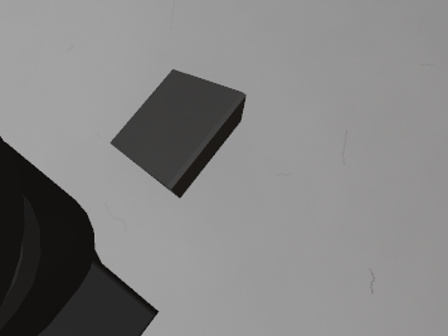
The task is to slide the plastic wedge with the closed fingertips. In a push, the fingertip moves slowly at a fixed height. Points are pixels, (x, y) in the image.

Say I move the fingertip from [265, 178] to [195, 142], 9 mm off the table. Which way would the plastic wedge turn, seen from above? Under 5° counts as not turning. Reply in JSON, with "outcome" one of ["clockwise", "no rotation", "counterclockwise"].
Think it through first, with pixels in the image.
In the image, it goes mostly left.
The center of mass is at [184, 133].
The push's line passes through the center of mass.
Pushing left, through the center of mass, slides it with almost no turn.
Answer: {"outcome": "no rotation"}
